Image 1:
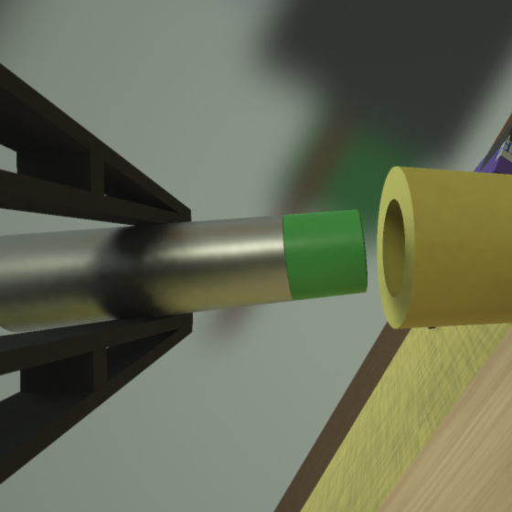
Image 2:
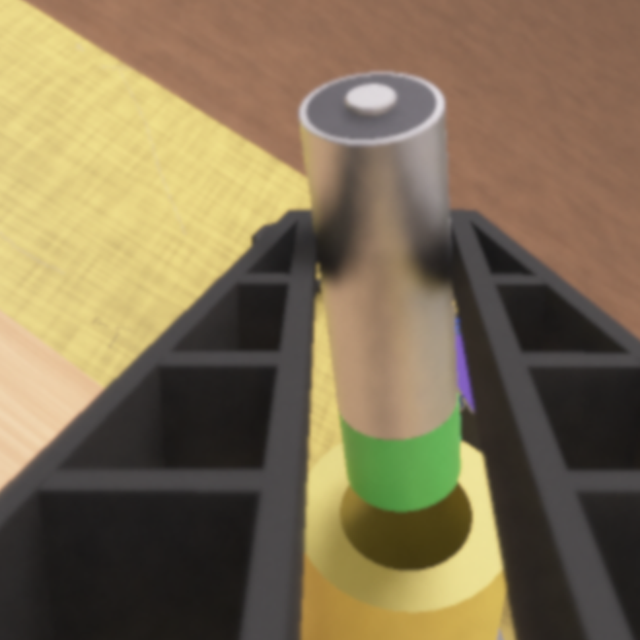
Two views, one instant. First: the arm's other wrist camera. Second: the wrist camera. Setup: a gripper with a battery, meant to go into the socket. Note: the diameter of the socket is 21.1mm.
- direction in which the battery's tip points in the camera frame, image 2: [0.09, 0.82, 0.57]
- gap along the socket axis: 5.8 mm

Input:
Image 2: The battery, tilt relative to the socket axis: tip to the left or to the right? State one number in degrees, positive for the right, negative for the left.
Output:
6
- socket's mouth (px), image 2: [406, 512]
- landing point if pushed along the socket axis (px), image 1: [388, 251]
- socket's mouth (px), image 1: [392, 248]
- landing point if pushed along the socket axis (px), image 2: [402, 489]

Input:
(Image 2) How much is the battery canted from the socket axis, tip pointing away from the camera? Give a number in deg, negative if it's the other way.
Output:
-5
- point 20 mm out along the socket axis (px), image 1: [295, 247]
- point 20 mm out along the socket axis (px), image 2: [412, 430]

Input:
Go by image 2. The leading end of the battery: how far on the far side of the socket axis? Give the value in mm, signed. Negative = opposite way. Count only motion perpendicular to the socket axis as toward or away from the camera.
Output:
4.3
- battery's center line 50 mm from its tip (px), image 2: [380, 204]
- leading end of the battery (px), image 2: [403, 467]
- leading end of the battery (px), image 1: [362, 251]

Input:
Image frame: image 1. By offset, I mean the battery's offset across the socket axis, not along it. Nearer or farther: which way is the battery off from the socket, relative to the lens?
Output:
Farther

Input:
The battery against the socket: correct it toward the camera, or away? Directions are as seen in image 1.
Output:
toward the camera
